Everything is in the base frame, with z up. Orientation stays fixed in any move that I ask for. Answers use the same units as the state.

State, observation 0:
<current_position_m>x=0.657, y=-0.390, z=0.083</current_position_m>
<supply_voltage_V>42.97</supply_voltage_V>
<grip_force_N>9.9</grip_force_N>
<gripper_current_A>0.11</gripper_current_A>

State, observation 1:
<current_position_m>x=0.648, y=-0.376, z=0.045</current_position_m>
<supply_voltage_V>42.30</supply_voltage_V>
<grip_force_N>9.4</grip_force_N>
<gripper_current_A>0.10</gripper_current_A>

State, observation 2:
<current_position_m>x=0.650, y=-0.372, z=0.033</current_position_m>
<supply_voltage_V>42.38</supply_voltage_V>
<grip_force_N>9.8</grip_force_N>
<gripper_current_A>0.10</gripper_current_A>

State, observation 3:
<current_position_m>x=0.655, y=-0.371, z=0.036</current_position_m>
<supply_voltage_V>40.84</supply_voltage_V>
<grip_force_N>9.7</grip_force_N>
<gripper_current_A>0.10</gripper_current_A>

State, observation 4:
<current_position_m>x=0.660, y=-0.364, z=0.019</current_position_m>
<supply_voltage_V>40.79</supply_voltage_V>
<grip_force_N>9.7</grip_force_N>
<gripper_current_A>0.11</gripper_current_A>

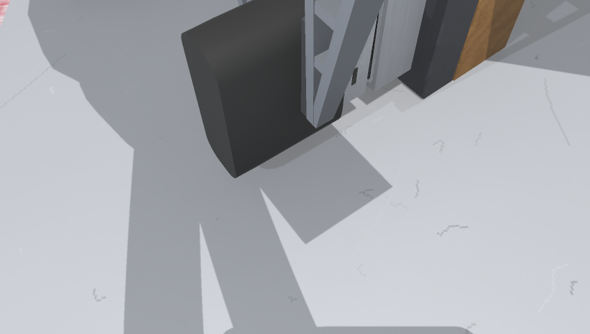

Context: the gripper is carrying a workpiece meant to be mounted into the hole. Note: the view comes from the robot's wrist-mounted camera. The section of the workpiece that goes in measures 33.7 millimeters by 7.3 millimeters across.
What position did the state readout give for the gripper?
x=0.660, y=-0.364, z=0.019
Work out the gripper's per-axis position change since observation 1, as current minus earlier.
x=0.012, y=0.012, z=-0.026
